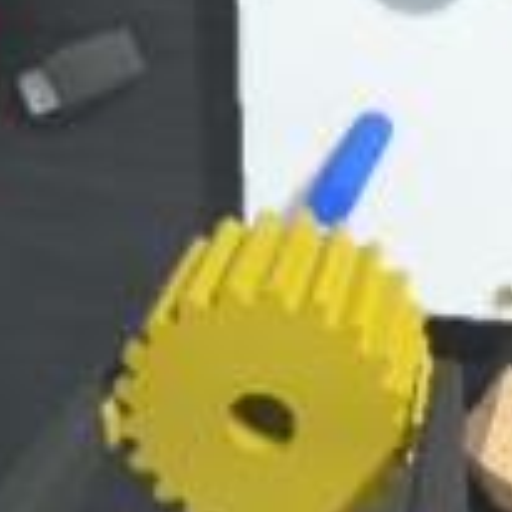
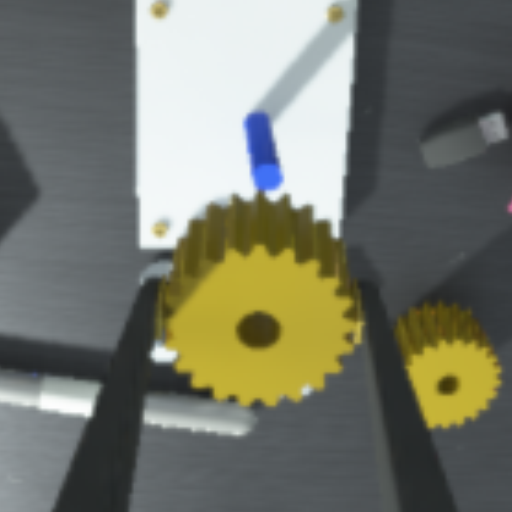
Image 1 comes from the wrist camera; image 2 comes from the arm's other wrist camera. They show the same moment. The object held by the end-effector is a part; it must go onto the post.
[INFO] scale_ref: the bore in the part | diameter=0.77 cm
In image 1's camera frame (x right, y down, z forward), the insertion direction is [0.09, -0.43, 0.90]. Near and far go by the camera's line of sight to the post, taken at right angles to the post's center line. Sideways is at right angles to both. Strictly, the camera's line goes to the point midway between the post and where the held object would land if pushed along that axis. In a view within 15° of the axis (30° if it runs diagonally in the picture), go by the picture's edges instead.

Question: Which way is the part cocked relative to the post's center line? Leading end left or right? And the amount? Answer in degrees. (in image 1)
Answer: Left, 4°

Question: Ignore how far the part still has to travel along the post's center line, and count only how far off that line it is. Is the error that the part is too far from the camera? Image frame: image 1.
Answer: No

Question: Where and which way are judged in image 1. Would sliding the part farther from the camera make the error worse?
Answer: No
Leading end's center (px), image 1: (293, 332)
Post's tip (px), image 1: (328, 205)
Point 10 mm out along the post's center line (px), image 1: (313, 231)
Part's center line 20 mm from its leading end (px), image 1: (263, 416)
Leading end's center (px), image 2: (259, 268)
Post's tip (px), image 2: (267, 178)
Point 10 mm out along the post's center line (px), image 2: (271, 196)
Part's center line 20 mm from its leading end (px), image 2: (258, 325)
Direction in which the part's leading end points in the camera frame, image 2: [0.02, -0.49, 0.87]
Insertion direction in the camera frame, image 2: [-0.06, -0.48, 0.87]
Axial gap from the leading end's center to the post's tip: 41.2 mm
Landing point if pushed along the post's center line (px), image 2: (247, 180)
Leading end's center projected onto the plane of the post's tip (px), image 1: (359, 204)

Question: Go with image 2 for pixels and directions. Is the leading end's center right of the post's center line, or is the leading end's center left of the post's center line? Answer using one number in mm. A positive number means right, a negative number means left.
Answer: -4.7

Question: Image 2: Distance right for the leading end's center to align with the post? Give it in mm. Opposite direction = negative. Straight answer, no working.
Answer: 4.7
